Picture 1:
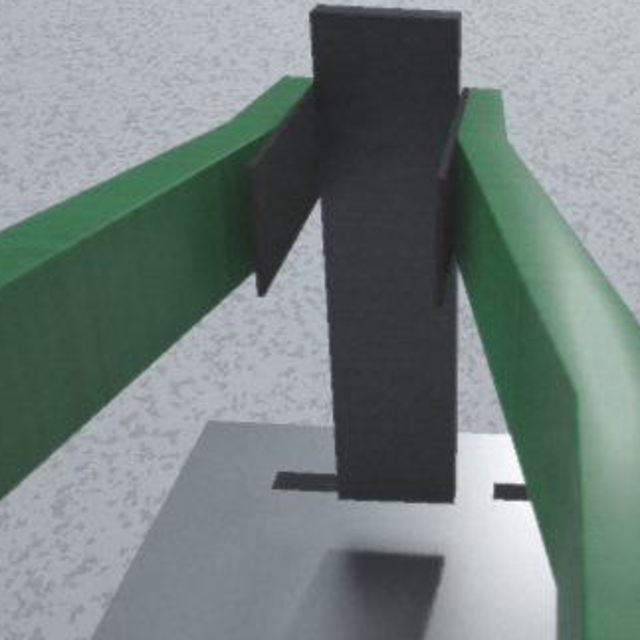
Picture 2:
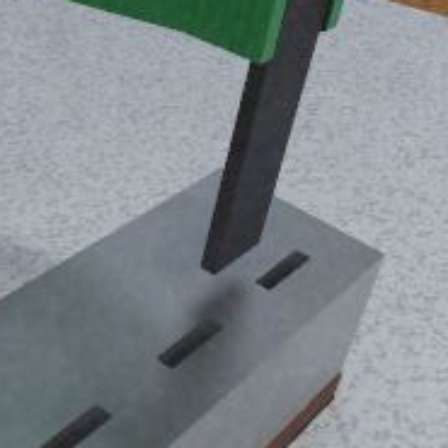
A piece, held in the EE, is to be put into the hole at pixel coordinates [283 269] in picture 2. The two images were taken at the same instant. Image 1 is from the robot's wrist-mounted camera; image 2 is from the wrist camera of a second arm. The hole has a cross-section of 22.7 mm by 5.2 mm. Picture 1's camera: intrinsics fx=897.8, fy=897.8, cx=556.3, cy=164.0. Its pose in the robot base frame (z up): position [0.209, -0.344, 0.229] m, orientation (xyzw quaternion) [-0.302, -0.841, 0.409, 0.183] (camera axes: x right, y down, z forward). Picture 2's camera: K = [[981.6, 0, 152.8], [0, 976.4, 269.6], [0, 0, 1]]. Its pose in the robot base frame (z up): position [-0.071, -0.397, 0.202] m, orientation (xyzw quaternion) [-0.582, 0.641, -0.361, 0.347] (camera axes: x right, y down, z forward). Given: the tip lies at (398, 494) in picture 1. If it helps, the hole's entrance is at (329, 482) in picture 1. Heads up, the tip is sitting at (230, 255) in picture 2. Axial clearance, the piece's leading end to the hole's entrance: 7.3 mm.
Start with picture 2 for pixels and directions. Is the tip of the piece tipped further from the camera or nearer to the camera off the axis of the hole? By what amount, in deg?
1° nearer
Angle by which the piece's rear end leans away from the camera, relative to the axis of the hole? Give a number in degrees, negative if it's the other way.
1
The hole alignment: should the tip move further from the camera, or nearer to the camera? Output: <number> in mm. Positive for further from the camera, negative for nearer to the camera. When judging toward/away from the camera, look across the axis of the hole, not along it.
10.4
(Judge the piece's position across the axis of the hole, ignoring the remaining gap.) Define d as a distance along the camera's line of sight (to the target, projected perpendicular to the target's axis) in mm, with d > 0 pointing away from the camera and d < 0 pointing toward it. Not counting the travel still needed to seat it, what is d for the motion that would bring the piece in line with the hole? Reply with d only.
10.4
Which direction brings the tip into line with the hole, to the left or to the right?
Right
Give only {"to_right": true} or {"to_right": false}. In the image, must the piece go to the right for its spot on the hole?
{"to_right": true}
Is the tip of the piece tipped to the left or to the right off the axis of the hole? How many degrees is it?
0°
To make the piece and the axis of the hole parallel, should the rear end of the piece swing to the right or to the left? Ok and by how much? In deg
0°
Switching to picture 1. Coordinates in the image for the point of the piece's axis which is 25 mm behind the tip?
(395, 389)
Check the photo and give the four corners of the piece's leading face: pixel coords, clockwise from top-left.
(343, 483), (456, 487), (454, 505), (338, 500)
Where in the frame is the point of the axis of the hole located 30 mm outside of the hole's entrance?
(323, 362)
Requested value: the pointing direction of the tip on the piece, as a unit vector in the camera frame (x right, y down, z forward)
[-0.05, 0.91, 0.40]
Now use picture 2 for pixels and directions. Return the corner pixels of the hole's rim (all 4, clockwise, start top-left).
(254, 281), (296, 249), (311, 257), (269, 290)
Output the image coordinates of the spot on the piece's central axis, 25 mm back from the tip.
(250, 178)
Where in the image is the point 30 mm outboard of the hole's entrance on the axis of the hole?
(310, 181)
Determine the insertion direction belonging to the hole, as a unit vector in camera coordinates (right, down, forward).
[-0.15, 0.78, 0.61]
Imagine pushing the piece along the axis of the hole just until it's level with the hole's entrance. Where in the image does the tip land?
(224, 276)
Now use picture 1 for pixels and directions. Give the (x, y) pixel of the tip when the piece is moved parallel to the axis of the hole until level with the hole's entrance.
(398, 522)
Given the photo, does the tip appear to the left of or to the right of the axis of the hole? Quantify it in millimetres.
13.2 mm right
